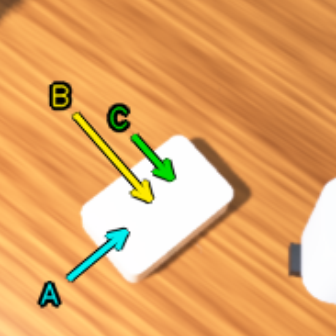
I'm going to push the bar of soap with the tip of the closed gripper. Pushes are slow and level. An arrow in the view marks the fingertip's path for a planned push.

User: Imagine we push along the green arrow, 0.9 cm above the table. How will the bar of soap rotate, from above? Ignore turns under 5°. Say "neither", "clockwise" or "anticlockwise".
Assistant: clockwise
